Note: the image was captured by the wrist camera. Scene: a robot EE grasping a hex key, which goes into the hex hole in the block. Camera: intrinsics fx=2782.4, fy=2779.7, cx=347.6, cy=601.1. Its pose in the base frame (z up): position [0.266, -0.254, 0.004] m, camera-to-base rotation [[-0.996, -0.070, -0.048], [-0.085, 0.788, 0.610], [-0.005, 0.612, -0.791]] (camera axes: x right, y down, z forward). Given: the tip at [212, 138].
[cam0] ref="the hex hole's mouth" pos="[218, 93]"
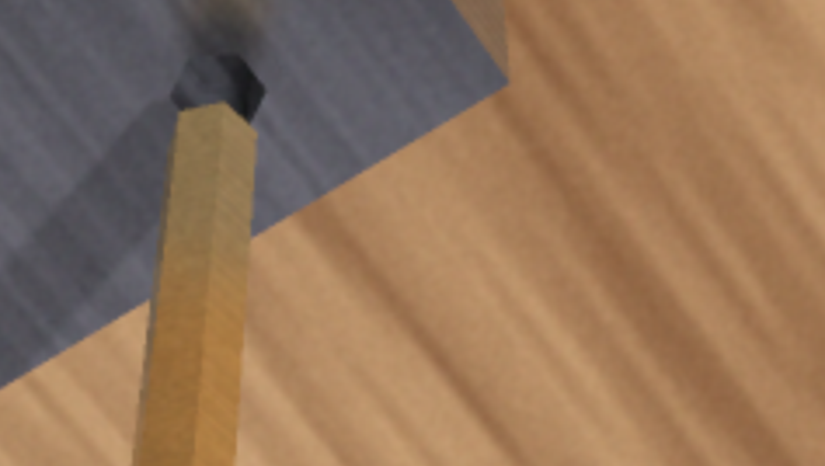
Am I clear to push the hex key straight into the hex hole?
No. Roll the hex key 9° clockwise, as seen from its tail end. Then slide it straight in.
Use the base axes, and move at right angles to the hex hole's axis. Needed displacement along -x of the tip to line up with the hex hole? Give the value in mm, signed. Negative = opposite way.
0
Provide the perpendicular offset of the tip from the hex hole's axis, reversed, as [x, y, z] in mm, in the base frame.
[-0.1, 0.0, 0.0]
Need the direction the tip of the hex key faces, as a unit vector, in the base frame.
[0.00, -0.01, -1.00]
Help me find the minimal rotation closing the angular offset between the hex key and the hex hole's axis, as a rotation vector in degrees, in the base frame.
[0, 0, 0]
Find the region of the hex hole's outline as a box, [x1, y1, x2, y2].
[171, 53, 264, 133]
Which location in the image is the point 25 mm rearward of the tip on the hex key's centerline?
[185, 438]
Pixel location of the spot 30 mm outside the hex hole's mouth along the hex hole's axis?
[187, 440]
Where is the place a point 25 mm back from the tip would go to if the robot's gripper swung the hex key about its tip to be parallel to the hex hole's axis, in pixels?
[185, 435]
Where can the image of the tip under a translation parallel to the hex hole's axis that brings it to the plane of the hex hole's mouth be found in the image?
[216, 93]
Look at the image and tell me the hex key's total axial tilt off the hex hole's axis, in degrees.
0°
